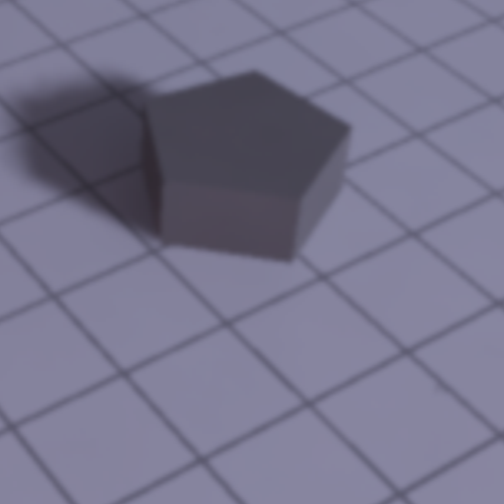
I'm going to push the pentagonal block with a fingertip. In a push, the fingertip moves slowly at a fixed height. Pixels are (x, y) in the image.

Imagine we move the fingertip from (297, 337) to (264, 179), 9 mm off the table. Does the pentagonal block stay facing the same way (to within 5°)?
No.
